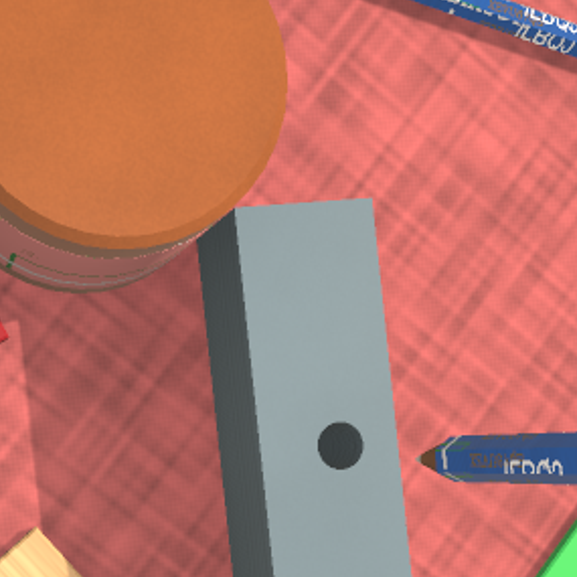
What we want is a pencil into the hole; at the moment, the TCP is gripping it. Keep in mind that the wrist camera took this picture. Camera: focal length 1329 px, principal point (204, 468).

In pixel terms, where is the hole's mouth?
(340, 445)
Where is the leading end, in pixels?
(417, 459)
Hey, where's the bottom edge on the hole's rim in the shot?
(341, 469)
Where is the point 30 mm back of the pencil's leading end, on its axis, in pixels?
(517, 458)
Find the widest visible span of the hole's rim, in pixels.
48 px
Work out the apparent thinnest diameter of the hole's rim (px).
45 px
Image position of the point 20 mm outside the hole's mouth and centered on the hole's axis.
(372, 443)
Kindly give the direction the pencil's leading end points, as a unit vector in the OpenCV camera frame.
[-0.38, 0.00, 0.92]
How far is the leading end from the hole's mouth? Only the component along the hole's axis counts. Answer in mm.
37.1 mm
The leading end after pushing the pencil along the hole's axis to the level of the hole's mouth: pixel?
(352, 460)
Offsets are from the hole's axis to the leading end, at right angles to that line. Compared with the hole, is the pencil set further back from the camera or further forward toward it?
Further back
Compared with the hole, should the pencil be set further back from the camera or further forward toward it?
Further forward
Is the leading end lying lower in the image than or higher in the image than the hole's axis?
lower
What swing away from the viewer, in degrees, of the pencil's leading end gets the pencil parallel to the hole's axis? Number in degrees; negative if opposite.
+11
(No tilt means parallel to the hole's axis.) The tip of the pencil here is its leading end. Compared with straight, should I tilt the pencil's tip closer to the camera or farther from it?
Farther from the camera.
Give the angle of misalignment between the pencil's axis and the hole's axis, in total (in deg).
11°
